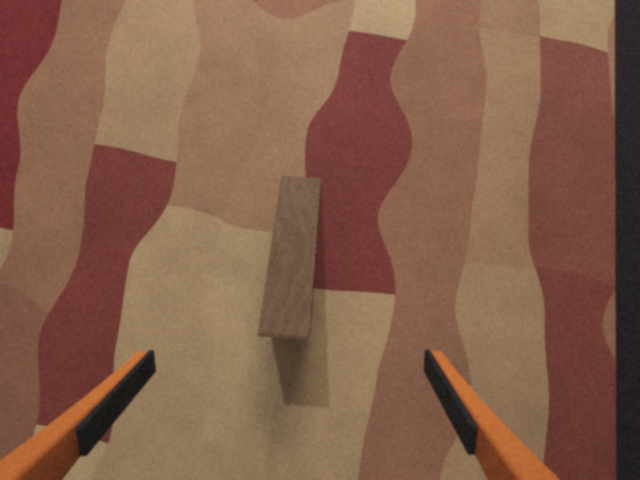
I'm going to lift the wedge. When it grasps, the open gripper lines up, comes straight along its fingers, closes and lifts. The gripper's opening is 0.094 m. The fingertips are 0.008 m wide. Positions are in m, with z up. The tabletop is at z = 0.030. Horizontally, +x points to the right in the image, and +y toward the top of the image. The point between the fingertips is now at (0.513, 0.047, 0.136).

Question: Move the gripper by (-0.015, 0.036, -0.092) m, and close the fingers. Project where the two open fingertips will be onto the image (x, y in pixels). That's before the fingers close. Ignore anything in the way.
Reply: (205, 272) and (352, 272)

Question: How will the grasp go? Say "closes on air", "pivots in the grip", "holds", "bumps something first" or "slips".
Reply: holds
